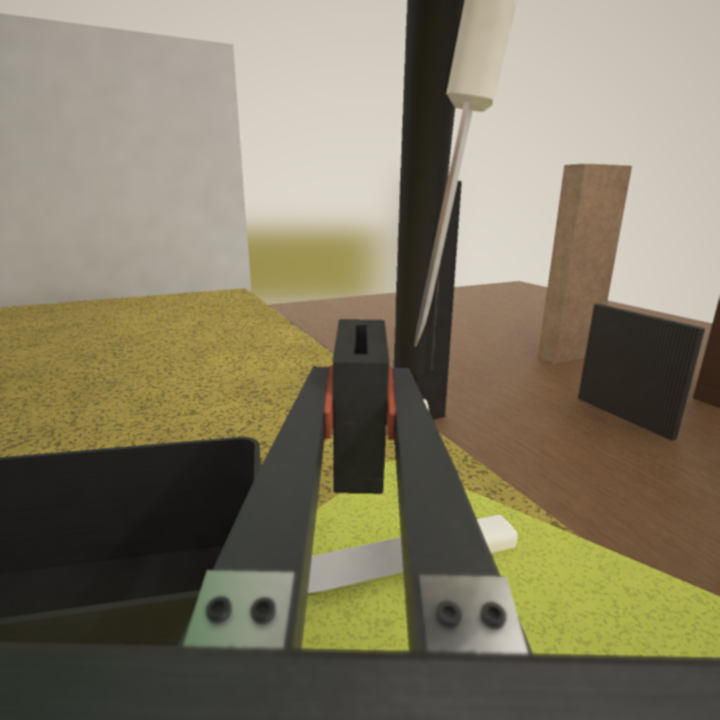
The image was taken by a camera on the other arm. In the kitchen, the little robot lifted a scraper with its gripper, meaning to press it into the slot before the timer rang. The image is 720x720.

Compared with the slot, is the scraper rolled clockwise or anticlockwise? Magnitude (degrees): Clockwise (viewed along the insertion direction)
14° clockwise
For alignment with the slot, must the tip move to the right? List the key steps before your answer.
Tip at [419, 334], slot at [361, 338]
Gap along the axis ≈ 1.5 mm
Pushed straight in, it lands at [419, 339]
Its miss has a component of 58.1 px to the right
Scale that way ≈ 2.95 px/mm
Offset = 58.1 / 2.95 = 19.7 mm
=> no
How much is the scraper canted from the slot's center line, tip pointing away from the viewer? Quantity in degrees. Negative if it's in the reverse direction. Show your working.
If it were straight, the scraper would be seen about 70° from end-on
It's seen about 70° from end-on
Its rear end leans 70 - 70 = 0°
=> 0
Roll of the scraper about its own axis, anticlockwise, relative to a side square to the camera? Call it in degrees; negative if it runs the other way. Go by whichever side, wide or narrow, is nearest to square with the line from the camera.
-4
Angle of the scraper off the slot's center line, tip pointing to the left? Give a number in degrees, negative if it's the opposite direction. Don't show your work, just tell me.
7
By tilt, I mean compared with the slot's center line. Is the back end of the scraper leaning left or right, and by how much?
Right, 7°
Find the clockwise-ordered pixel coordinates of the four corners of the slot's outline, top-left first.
[355, 324], [367, 325], [368, 354], [353, 354]
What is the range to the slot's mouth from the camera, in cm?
16.0 cm
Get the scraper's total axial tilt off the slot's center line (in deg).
7
